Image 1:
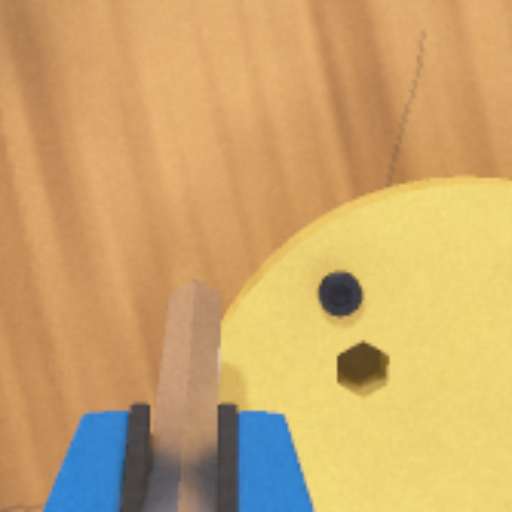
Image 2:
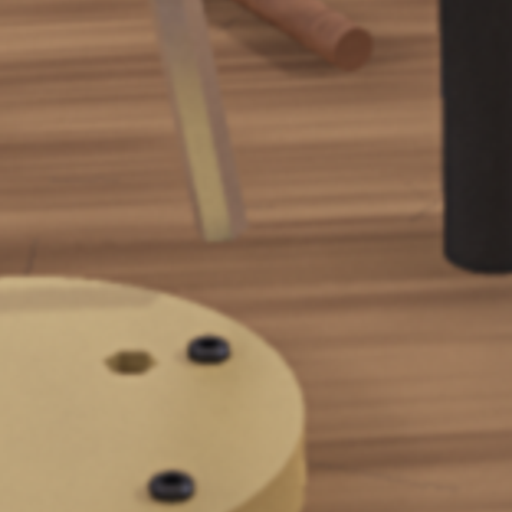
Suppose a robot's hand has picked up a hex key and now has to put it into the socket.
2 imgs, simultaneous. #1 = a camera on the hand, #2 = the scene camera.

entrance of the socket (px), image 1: (363, 369)
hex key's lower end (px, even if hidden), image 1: (195, 306)
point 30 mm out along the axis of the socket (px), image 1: (386, 436)
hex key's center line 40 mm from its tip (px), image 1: (184, 464)
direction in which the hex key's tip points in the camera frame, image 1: [0.00, -0.25, 0.97]
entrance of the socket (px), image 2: (130, 362)
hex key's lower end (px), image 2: (223, 233)
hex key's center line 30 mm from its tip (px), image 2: (178, 18)
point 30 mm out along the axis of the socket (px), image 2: (124, 139)
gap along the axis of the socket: 8.3 mm
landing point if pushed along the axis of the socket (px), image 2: (224, 291)
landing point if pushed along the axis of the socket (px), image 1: (198, 293)
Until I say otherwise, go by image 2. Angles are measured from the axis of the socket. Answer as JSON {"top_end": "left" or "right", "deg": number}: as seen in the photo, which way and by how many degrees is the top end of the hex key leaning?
{"top_end": "left", "deg": 10}
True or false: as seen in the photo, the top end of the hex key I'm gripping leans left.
True
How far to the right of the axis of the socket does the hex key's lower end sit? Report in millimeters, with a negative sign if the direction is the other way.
11.9
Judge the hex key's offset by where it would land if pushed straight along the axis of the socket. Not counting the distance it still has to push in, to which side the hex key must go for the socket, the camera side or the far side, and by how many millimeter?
To the camera side, 18.2 mm.
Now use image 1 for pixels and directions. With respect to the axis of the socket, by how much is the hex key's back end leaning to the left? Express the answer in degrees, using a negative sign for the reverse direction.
-1
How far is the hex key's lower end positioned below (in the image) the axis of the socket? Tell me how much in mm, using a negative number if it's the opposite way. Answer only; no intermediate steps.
-9.1
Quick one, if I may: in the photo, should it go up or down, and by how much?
Down, 9.1 mm
